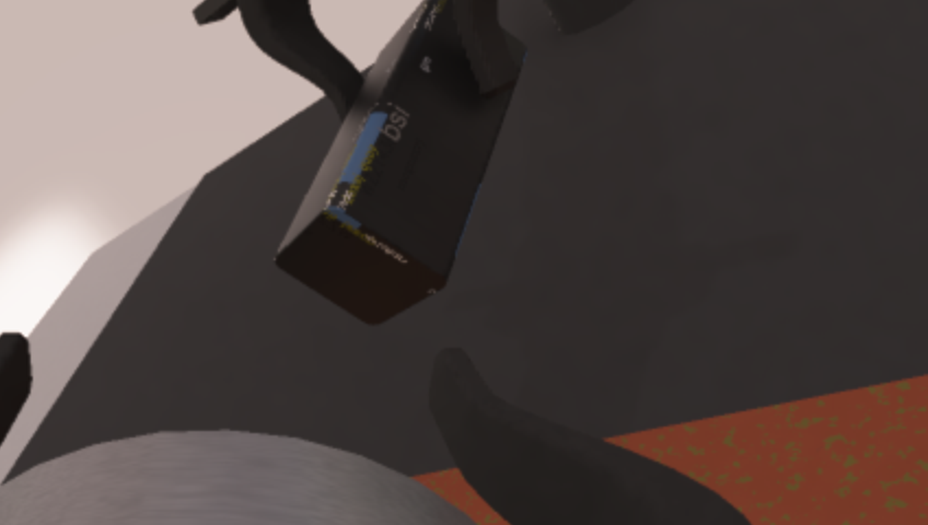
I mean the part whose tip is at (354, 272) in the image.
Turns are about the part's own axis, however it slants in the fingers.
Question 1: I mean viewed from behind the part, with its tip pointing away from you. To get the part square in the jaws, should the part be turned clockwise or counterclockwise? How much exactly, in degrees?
Counterclockwise, 19 degrees
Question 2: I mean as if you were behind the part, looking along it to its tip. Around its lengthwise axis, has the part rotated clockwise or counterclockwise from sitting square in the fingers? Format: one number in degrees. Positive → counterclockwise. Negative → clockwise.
-19
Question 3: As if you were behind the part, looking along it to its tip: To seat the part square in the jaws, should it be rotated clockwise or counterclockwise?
Counterclockwise
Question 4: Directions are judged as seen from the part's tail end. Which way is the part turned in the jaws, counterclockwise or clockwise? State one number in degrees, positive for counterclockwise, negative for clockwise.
-19
